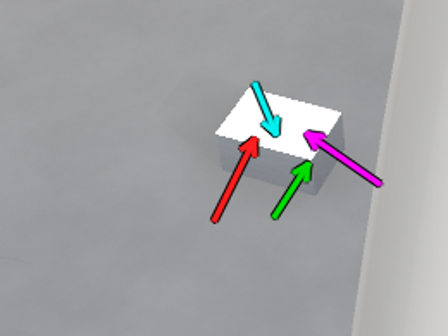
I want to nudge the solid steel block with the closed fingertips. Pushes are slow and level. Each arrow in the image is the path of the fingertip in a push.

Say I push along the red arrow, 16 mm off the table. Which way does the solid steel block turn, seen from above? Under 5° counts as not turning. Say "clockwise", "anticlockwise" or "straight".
clockwise

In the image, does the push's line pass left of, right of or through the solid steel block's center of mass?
Left of it

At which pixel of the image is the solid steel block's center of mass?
(281, 141)

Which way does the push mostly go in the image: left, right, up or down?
up

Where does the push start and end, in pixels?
From (214, 219) to (254, 139)
